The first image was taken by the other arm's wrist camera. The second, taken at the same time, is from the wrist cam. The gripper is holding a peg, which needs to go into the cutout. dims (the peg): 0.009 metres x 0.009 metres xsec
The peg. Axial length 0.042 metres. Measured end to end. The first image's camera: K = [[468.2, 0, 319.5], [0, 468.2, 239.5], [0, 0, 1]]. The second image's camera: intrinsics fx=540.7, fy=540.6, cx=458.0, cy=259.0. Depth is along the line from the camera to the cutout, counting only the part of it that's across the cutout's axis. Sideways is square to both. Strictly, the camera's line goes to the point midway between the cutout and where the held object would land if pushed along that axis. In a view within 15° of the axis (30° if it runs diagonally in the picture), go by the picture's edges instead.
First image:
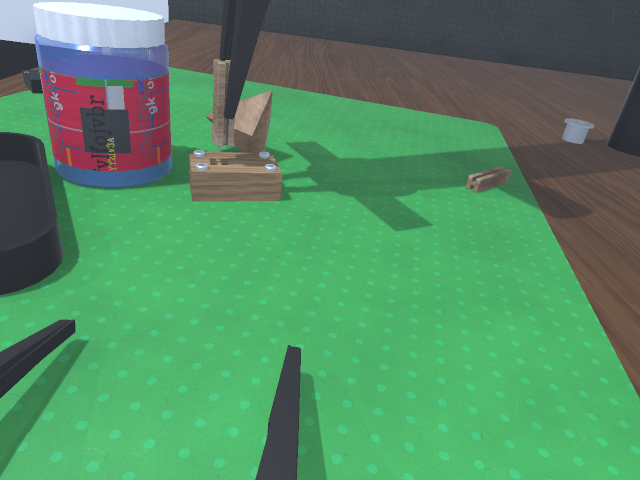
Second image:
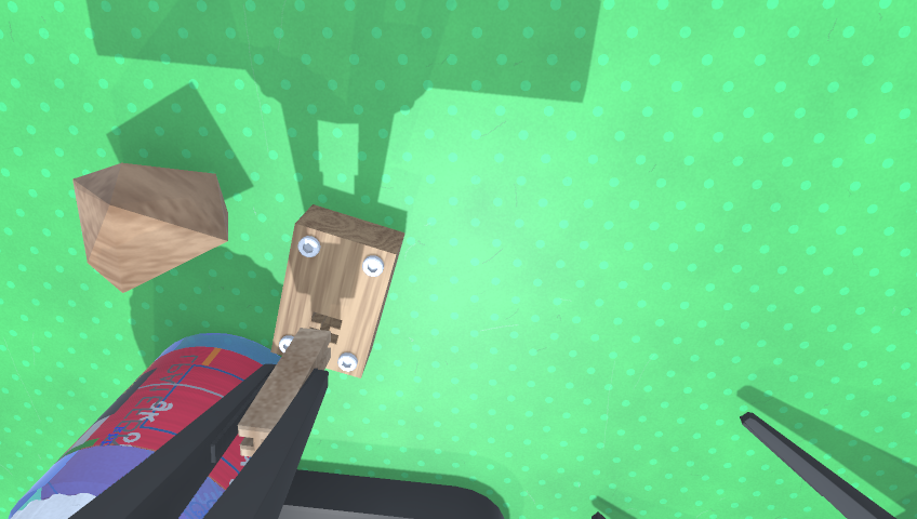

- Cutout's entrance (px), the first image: (218, 161)
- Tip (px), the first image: (222, 144)
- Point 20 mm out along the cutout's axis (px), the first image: (219, 125)
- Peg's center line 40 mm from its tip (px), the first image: (225, 66)
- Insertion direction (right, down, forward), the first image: [-0.13, 0.86, 0.49]
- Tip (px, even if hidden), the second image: (316, 341)
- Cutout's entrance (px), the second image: (324, 328)
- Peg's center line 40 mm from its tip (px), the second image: (261, 437)
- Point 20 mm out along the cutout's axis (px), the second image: (303, 366)
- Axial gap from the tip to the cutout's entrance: 10 mm
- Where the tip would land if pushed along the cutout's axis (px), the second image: (326, 323)
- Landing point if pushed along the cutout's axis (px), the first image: (222, 161)
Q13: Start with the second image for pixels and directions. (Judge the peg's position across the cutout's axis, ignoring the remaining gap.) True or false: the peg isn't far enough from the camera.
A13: True
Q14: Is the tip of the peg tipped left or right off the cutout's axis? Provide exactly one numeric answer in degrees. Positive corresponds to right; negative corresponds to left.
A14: 1
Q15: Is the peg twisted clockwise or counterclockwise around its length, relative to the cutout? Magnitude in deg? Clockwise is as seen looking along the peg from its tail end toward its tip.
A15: Counterclockwise, 12 degrees
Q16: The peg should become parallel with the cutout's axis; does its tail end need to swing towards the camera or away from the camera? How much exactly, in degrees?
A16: 0 degrees
